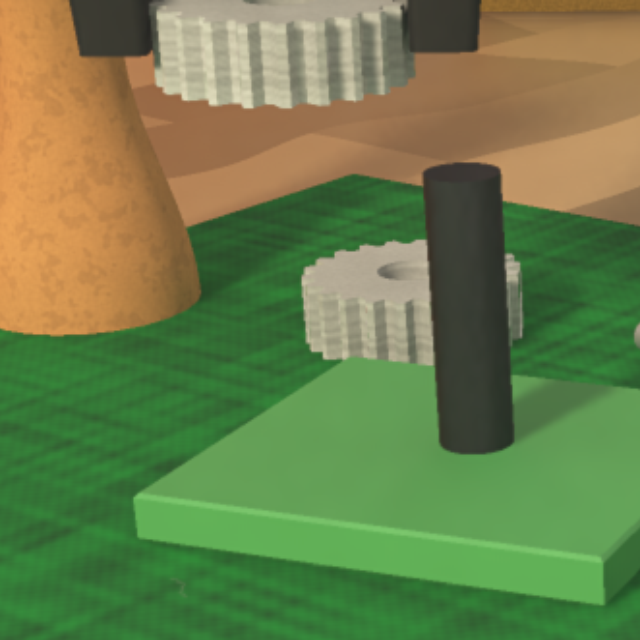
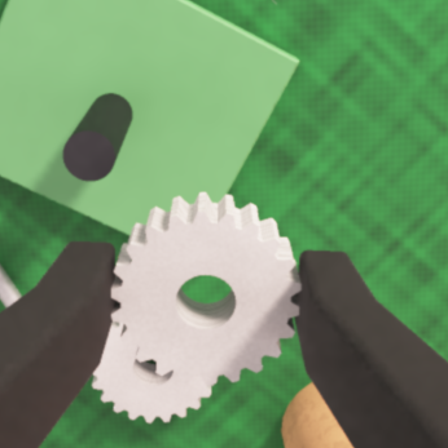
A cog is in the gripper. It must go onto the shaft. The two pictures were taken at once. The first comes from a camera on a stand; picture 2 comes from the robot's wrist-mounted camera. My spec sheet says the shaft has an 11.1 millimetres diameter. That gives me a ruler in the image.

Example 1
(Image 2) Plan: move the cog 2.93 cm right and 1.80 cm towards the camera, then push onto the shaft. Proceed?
Not yet. That move goes the wrong way. Move the cog 2.93 cm left and 1.80 cm towards the camera. Then push it straight on.
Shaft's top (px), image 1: (461, 172)
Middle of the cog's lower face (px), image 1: (286, 76)
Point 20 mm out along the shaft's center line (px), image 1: (453, 30)
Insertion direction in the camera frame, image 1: [0.01, 0.92, 0.40]
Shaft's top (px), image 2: (89, 156)
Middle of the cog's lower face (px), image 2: (206, 277)
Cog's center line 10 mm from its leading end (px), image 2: (205, 298)
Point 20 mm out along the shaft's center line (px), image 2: (73, 185)
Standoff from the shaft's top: 0.92 cm
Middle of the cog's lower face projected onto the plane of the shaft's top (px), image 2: (206, 260)
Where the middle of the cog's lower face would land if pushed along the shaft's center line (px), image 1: (291, 138)
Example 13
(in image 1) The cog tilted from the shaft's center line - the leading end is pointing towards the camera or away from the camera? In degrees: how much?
Away, 1°
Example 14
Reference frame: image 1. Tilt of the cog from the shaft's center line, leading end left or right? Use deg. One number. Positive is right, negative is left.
-1
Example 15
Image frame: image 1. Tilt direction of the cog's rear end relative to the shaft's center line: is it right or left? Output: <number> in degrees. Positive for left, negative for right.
-1
